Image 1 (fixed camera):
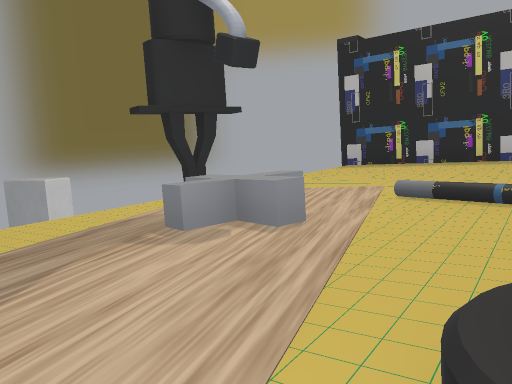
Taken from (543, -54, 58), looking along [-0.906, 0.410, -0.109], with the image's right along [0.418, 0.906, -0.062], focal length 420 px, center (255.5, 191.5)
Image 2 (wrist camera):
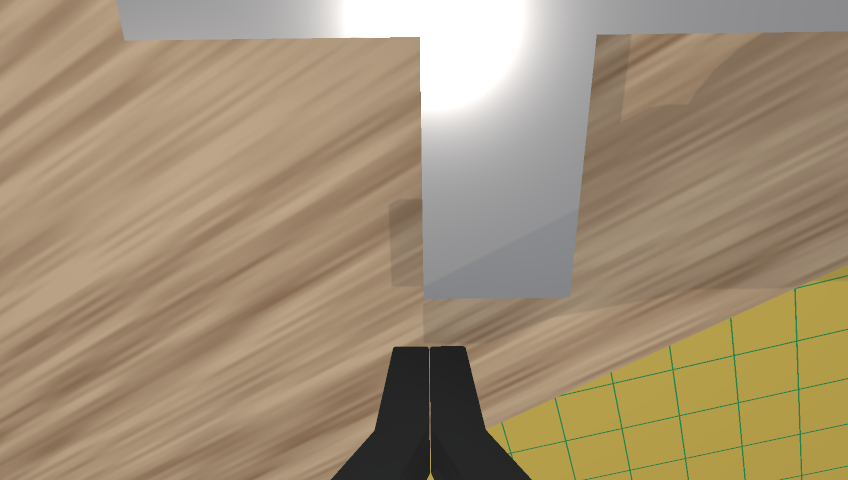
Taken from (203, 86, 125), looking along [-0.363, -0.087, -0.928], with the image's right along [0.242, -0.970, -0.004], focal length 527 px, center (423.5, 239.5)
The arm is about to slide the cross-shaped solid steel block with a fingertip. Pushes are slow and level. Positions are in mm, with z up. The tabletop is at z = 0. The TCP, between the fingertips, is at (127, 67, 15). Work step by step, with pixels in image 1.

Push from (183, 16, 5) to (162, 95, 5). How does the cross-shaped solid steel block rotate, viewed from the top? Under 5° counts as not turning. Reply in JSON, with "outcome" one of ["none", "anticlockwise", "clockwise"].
Center of mass: (239, 196)
Path: (158, 213) to (235, 201)
Looking along the push, its line passes 51 mm left of the center of mass.
Pushing on the left turns it clockwise.
Answer: {"outcome": "clockwise"}
